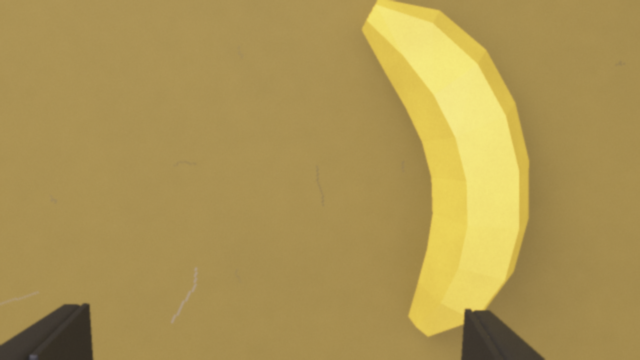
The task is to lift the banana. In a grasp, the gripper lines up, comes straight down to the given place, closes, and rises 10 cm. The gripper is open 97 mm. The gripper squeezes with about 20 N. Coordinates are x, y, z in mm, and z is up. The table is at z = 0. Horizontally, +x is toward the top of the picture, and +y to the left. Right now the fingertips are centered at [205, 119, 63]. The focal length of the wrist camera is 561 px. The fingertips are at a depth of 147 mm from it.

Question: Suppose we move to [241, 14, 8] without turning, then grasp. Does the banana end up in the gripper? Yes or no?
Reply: No

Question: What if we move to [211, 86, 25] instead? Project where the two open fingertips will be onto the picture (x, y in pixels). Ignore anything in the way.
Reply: [238, 264] and [535, 268]

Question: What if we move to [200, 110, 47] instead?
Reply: [146, 325] and [478, 330]
